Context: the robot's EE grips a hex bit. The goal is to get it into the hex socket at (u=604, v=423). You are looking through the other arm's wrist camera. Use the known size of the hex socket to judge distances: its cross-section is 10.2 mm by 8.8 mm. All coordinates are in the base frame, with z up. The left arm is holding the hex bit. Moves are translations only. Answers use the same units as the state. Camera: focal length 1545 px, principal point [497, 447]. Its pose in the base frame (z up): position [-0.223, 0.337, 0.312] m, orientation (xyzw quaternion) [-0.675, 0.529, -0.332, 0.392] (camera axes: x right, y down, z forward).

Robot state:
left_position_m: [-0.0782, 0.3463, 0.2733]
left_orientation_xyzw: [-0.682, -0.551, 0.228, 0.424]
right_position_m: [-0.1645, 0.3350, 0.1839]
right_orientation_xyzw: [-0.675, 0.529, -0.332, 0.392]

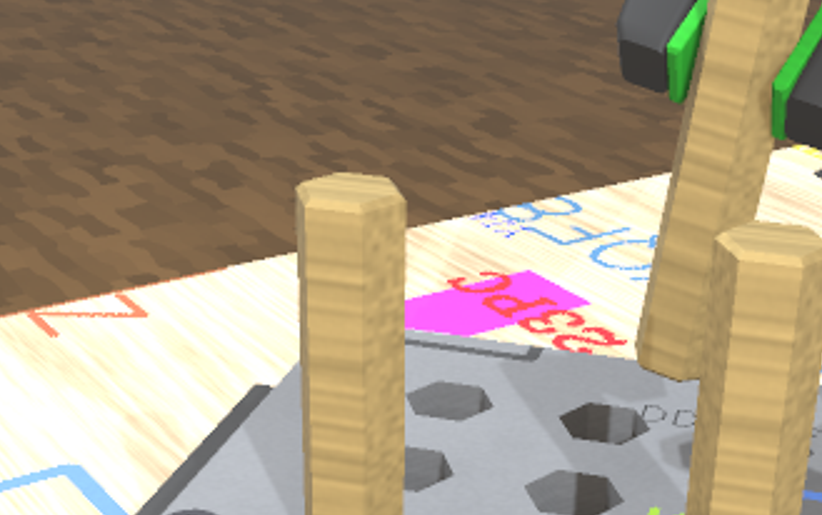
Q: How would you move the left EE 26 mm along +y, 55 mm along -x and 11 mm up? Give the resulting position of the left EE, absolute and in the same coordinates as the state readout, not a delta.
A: [-0.1332, 0.3723, 0.2843]
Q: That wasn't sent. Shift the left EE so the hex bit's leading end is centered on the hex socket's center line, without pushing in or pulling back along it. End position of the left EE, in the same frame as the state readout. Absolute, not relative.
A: [-0.0780, 0.3532, 0.2733]
